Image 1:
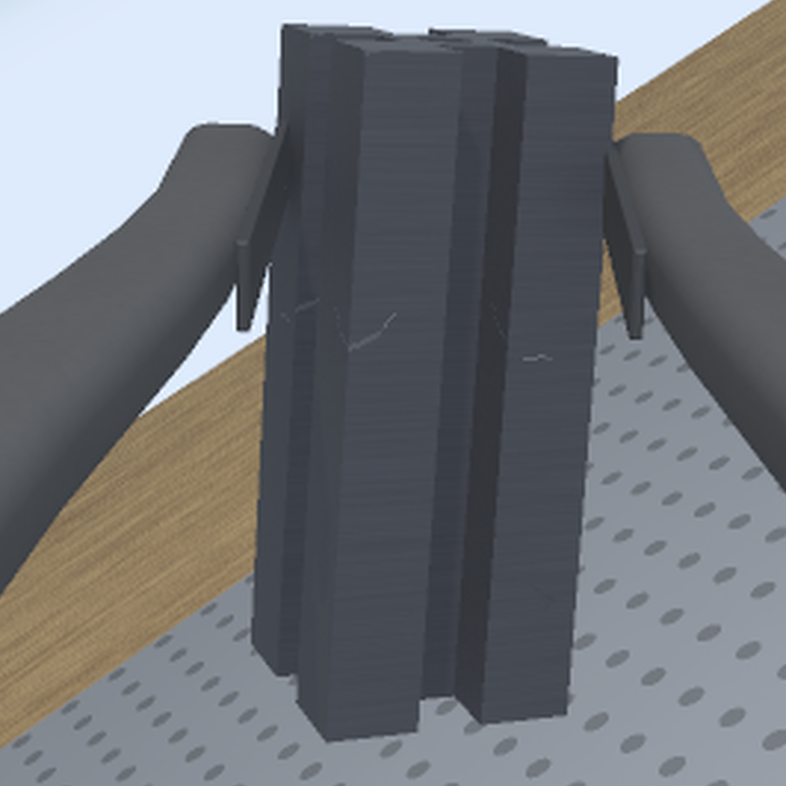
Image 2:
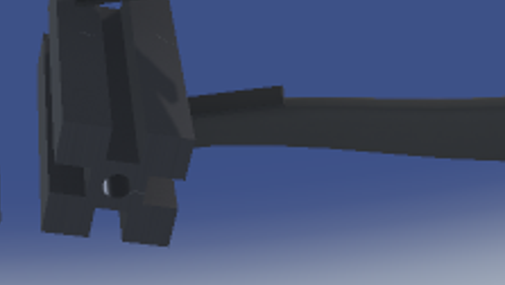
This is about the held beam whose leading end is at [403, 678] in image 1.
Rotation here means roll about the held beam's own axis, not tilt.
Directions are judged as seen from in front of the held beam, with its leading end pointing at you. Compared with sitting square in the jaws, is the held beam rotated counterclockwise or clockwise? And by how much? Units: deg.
22 degrees clockwise
